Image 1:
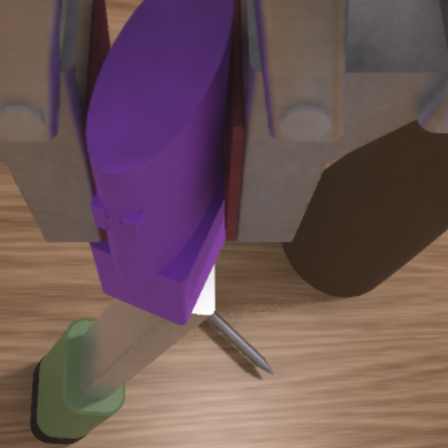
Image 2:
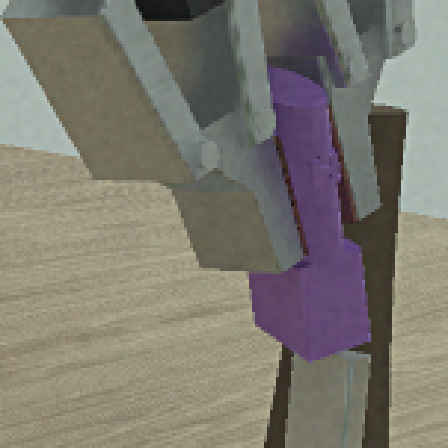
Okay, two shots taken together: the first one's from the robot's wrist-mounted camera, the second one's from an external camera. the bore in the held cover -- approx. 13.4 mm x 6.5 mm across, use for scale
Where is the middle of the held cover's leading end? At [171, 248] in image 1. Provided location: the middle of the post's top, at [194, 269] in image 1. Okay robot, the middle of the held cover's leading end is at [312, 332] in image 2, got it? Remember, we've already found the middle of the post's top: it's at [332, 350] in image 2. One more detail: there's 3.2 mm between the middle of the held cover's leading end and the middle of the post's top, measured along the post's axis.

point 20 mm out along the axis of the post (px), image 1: [249, 216]
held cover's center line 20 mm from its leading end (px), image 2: [299, 228]
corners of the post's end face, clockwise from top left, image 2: [291, 344], [312, 341], [373, 355], [352, 358]
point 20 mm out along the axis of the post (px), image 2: [343, 237]
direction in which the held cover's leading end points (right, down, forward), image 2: [0.12, 0.89, 0.43]
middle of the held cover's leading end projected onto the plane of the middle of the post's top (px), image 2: [310, 351]
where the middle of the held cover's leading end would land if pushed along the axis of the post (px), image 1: [164, 256]

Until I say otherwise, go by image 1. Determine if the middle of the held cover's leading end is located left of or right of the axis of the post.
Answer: left

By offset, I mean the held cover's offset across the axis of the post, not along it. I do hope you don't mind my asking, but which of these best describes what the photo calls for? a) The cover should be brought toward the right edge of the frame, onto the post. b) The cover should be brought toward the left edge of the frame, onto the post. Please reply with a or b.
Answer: a

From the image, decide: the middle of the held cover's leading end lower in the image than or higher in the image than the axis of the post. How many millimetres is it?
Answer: 1.5 mm higher

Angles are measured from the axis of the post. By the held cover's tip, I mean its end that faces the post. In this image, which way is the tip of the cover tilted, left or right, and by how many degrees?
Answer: Right, 19.6 degrees

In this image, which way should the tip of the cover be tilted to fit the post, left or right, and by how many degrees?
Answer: Left, 19.6 degrees

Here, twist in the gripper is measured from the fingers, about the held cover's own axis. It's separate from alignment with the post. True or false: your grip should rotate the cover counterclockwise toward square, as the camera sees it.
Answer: True

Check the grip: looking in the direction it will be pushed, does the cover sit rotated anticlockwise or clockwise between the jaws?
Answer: It sits rotated clockwise between the jaws.

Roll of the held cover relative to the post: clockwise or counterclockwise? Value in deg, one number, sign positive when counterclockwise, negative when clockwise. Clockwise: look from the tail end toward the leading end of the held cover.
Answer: -23.7

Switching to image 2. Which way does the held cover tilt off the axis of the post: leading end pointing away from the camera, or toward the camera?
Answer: away

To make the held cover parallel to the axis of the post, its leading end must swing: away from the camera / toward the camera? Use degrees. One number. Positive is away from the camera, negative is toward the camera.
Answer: -16.3
